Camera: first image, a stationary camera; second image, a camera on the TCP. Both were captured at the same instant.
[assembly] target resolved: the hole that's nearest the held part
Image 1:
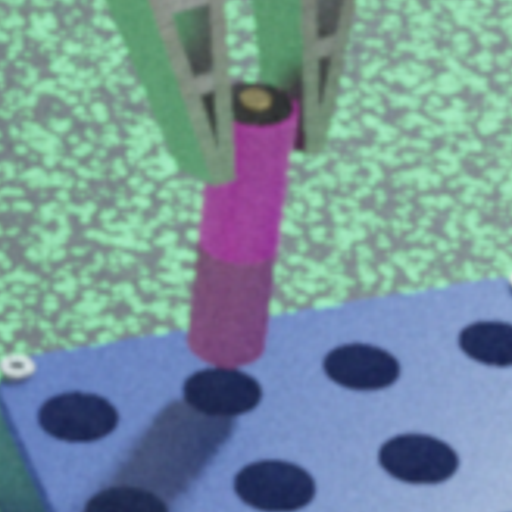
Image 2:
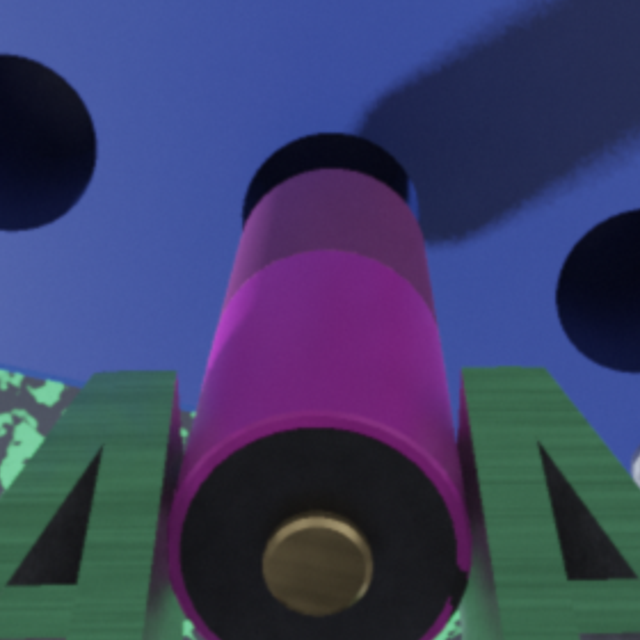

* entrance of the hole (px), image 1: [222, 391]
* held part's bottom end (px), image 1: [225, 343]
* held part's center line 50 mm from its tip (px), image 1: [255, 103]
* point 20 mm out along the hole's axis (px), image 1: [228, 301]
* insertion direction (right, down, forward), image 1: [-0.08, 0.71, 0.70]
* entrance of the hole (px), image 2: [330, 219]
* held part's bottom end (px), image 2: [332, 259]
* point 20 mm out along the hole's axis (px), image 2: [333, 300]
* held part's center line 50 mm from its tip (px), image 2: [318, 557]
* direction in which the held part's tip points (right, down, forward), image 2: [0.03, -0.35, 0.94]
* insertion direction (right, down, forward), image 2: [0.01, -0.39, 0.92]
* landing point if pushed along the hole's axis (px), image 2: [330, 219]
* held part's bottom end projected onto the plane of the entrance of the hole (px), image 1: [222, 391]
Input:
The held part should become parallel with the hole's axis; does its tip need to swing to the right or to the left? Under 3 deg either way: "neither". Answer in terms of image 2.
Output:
neither
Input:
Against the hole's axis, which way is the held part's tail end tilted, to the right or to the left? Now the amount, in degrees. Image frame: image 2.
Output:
left, 1 deg
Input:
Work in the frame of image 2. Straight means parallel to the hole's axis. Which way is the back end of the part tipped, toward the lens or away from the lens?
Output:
Toward the lens
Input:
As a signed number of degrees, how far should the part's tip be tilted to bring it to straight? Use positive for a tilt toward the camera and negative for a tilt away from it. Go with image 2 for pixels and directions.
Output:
+2°
